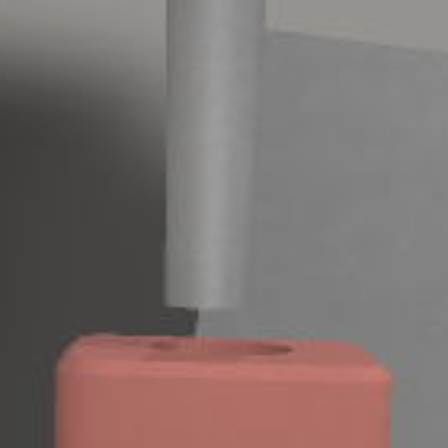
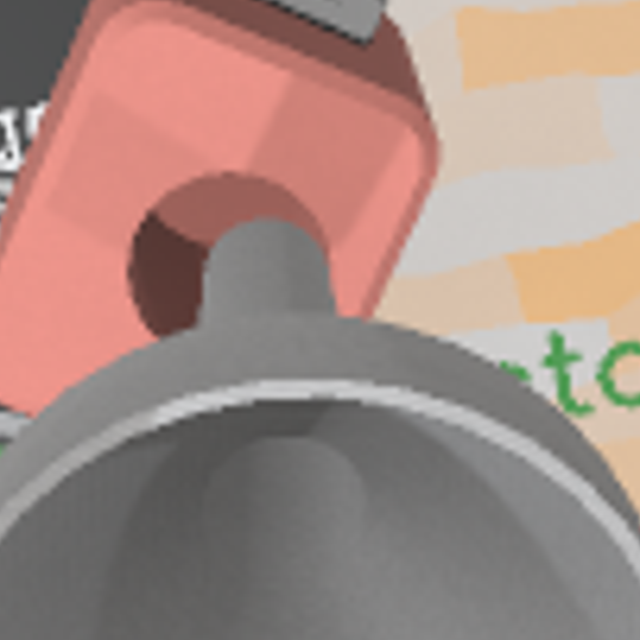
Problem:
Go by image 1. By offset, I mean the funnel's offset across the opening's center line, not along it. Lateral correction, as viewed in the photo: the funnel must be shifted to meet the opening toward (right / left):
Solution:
Right

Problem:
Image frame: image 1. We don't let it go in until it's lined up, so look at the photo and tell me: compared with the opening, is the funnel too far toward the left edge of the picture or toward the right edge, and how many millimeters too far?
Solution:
Toward the left edge, 2 mm

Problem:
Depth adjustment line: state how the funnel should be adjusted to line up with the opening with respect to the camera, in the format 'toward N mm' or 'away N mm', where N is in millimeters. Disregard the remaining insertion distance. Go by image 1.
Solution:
toward 2 mm

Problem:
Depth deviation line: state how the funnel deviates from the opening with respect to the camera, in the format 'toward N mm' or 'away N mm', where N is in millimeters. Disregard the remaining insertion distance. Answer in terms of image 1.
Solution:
away 2 mm
